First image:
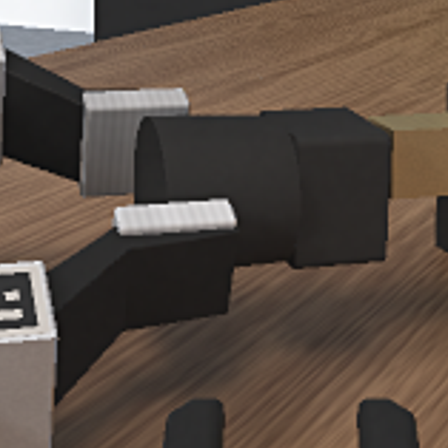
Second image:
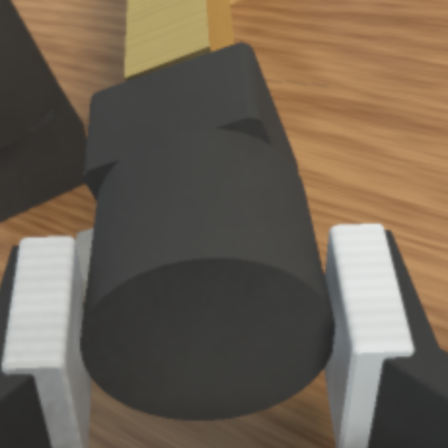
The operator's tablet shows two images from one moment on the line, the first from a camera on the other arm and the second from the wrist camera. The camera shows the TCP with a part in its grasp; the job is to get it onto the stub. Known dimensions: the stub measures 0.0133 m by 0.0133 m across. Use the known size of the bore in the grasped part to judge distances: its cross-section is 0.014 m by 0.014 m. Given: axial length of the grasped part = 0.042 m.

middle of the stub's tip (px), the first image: (379, 157)
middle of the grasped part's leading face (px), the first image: (365, 181)
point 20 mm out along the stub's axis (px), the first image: (280, 163)
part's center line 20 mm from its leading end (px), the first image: (265, 188)
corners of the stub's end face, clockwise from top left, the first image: (367, 116), (393, 130), (391, 199), (365, 181)
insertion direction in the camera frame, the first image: [0.95, -0.02, 0.31]
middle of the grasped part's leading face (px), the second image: (197, 133)
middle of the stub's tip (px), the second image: (184, 98)
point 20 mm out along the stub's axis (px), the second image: (187, 184)
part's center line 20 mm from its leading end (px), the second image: (202, 222)
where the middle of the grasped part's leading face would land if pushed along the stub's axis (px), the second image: (197, 121)
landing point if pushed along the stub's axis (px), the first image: (378, 180)

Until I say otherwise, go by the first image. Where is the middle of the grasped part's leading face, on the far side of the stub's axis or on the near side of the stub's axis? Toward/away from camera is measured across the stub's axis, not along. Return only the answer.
far side

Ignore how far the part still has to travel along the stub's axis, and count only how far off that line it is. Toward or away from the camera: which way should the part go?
Toward the camera

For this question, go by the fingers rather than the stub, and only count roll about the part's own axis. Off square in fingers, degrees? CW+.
-19.5°
